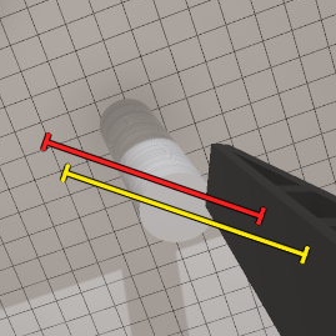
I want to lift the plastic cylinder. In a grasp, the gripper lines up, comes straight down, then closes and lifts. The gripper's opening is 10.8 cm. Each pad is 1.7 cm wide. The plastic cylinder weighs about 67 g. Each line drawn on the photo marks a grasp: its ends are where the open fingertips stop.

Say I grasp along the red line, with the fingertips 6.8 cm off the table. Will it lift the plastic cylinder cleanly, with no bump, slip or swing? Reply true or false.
true
